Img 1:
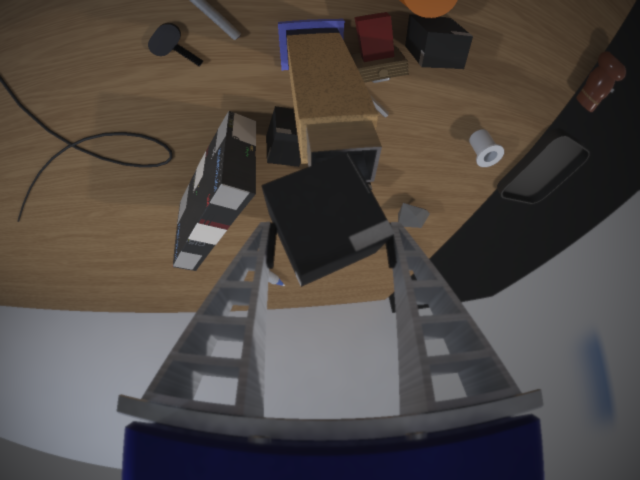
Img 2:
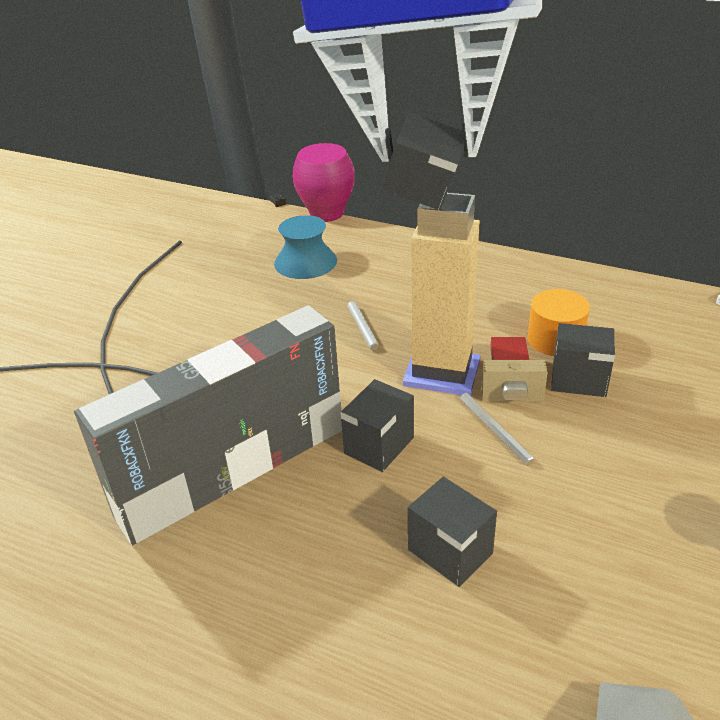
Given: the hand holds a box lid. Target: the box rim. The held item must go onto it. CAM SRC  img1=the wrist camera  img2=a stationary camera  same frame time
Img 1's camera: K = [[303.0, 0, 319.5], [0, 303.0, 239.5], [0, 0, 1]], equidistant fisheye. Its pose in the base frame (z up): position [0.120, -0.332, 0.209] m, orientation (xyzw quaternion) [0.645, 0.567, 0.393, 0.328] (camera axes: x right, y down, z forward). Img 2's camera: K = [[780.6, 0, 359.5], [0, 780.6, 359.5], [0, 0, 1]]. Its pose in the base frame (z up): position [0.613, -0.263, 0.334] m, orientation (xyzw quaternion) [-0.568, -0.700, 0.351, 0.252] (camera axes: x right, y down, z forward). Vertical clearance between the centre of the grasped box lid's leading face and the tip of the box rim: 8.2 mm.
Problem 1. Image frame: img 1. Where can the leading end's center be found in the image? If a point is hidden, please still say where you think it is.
(305, 184)
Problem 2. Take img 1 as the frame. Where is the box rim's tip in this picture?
(345, 167)
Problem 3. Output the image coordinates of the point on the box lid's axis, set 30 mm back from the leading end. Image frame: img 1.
(339, 252)
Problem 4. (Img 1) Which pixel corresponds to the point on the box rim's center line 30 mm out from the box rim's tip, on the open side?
(360, 228)
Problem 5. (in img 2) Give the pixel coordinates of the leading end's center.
(417, 184)
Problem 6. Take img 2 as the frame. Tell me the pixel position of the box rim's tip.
(446, 201)
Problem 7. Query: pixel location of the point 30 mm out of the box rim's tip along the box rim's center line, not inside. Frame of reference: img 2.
(448, 151)
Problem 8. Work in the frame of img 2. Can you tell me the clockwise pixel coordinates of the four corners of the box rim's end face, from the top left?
(426, 190), (475, 195), (468, 213), (417, 208)
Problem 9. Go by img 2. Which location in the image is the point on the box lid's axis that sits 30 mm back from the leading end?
(430, 143)
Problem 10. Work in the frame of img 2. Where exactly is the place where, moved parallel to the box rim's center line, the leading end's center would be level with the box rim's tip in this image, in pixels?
(417, 197)
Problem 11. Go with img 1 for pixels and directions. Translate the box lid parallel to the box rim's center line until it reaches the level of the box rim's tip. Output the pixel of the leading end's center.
(303, 169)
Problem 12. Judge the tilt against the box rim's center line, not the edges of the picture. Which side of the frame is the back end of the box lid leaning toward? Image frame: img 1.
Right
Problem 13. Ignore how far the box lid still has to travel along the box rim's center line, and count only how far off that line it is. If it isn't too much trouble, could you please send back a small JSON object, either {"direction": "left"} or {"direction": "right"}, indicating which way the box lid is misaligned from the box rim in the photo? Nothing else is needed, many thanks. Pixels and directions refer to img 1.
{"direction": "left"}
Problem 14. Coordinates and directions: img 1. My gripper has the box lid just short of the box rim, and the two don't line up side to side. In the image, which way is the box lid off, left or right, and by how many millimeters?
Left, 17.0 mm
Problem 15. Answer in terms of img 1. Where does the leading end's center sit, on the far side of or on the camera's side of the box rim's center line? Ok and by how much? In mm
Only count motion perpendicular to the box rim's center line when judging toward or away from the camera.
camera's side, 3.8 mm
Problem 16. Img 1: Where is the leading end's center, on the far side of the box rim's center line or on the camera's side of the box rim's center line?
camera's side
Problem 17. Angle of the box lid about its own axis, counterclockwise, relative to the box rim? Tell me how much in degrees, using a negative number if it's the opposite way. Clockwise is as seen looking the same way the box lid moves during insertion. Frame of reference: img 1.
1
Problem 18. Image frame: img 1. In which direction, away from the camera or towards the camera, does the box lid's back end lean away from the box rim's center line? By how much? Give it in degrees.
away, 16°
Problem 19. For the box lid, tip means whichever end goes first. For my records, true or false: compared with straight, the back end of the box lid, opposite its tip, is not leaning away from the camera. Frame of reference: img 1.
False
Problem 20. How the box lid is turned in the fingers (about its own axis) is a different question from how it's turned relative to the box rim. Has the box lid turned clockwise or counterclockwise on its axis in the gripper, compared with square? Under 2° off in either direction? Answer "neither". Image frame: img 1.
clockwise
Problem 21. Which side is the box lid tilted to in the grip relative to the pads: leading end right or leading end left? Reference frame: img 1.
left
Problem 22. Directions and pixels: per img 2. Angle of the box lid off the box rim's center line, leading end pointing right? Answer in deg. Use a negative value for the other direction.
-14
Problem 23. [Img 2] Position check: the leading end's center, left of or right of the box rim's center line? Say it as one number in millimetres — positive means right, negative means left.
-16.8
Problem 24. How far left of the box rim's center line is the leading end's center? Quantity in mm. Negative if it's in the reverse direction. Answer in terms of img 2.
16.8
